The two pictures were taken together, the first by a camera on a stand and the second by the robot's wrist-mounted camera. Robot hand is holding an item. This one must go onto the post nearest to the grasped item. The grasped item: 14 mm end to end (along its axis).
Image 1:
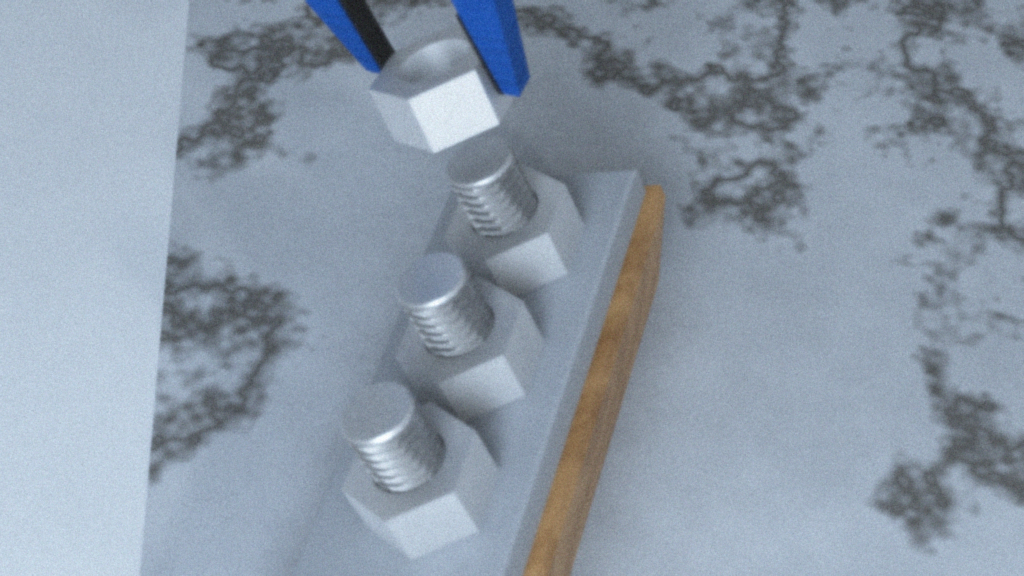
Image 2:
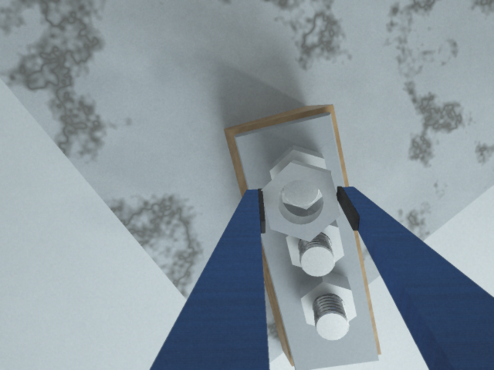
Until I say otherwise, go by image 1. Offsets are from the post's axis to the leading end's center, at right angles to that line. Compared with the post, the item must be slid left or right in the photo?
Left

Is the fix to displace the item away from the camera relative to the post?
No

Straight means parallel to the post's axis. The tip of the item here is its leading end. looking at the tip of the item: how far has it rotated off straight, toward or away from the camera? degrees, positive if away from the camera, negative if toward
-10°

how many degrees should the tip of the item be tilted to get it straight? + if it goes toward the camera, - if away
-10°

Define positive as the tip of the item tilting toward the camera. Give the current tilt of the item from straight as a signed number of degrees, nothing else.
10
